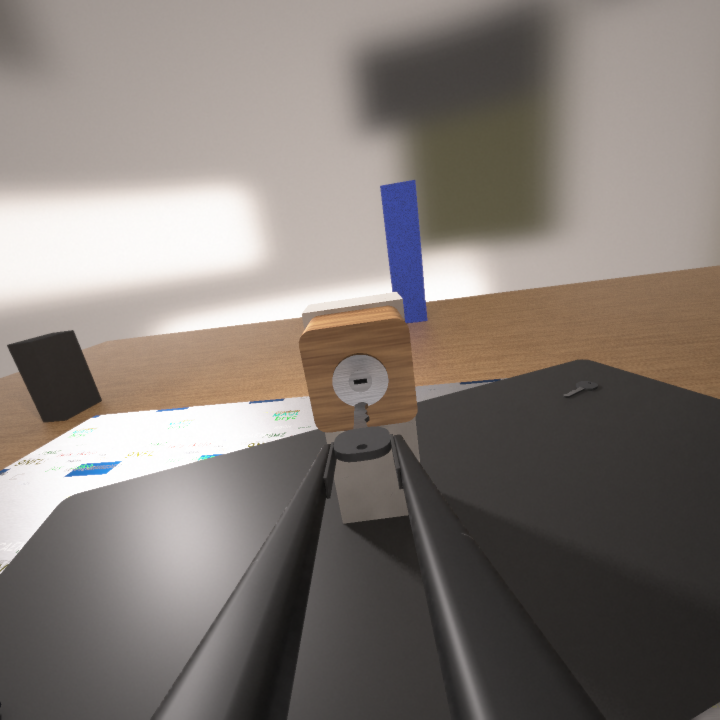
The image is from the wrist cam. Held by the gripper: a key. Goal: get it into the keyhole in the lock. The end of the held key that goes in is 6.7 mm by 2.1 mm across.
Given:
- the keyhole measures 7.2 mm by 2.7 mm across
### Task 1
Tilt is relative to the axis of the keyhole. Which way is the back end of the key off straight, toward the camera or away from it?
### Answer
Toward the camera, by 6°.
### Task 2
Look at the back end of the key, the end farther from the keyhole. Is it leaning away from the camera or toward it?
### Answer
Toward it
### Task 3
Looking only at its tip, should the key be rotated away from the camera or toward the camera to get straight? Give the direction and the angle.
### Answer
Toward the camera, 6°
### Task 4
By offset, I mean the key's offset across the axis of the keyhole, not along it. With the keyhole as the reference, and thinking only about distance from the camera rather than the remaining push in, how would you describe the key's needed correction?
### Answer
Closer to the camera
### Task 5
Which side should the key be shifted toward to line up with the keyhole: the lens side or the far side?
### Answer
the lens side
